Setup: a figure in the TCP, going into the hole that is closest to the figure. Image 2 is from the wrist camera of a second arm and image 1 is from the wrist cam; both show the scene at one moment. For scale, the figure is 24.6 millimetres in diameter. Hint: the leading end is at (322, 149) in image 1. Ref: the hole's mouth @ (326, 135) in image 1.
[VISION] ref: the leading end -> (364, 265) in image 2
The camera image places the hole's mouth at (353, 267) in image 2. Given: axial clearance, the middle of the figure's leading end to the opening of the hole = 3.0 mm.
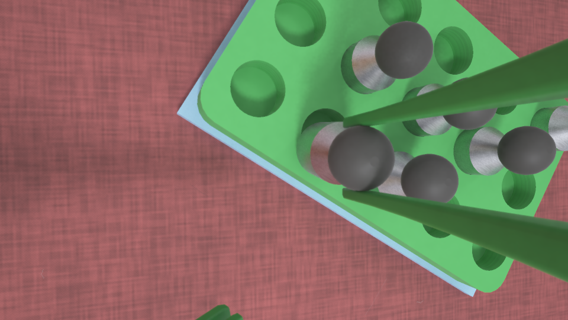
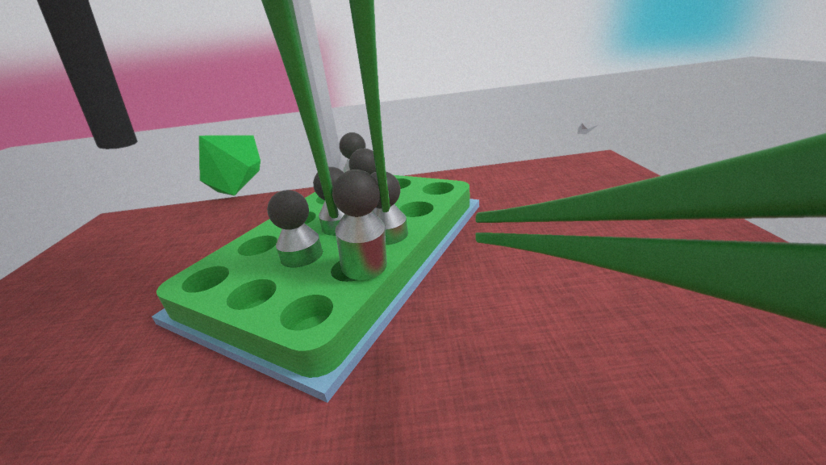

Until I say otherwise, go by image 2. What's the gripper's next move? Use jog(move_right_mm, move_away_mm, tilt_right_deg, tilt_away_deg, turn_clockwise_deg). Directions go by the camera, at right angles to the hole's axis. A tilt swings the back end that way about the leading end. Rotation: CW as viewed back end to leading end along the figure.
jog(-5.9, 4.3, -4, 8, 0)

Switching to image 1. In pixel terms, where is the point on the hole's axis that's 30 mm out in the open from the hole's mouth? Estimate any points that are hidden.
(358, 130)

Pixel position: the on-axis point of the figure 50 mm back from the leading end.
(368, 159)

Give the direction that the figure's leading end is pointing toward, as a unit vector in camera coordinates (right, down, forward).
[-0.17, -0.10, 0.98]

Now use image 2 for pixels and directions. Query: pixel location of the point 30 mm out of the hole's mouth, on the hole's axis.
(342, 219)

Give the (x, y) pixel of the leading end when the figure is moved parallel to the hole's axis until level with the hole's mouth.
(365, 269)

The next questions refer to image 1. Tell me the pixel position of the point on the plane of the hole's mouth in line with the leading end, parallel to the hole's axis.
(319, 149)

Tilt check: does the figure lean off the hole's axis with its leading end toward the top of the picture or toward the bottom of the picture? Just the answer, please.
Up

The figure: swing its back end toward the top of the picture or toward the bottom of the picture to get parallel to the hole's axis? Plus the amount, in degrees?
Up, 4°

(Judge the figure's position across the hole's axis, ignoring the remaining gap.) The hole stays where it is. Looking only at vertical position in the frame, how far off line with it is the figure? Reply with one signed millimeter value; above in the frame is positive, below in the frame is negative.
-6 mm

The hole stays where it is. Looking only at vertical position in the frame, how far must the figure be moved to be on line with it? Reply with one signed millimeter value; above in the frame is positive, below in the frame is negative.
+6 mm
